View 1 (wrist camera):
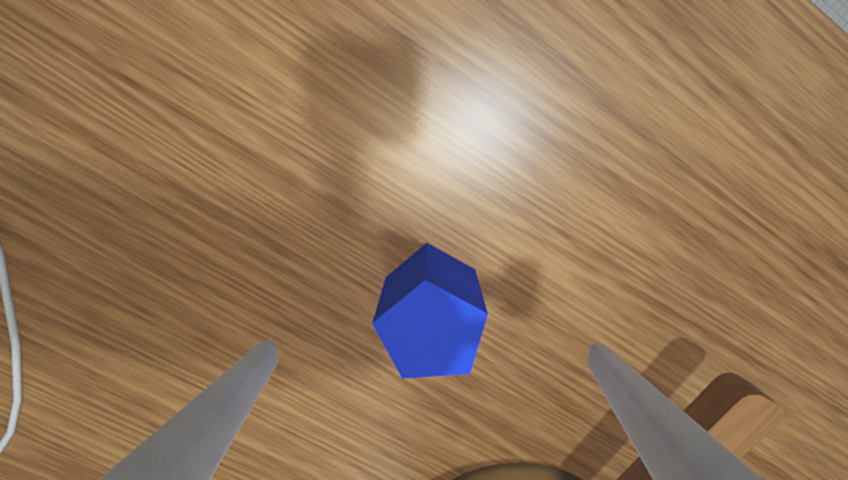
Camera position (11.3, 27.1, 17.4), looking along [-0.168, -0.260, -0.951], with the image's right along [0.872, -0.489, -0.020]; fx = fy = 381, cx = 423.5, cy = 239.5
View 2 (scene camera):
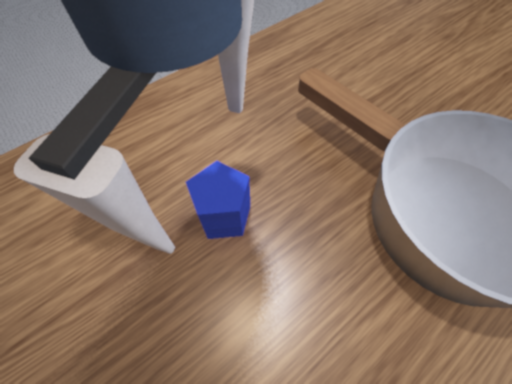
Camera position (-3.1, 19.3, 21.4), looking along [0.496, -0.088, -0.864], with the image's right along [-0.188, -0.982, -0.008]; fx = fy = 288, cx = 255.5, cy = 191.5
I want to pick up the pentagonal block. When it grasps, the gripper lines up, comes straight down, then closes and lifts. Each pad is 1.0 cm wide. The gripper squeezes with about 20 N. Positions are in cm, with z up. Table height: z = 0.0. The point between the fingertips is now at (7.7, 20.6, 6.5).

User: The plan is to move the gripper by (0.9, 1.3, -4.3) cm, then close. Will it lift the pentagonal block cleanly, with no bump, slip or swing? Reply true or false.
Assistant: false

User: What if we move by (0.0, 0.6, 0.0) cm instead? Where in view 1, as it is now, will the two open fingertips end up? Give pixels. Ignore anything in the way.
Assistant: (266, 339) and (582, 342)

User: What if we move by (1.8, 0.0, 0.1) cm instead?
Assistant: (319, 331) and (642, 334)
